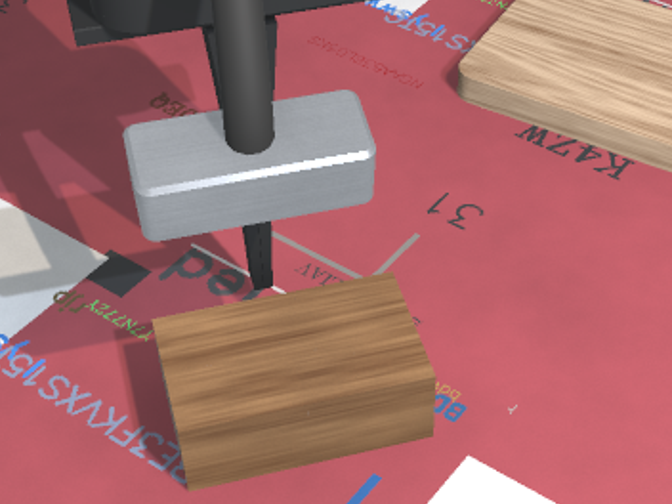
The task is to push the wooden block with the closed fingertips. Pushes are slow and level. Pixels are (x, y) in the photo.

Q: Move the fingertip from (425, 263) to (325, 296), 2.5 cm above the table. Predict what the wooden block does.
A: It slides along with almost no turn.
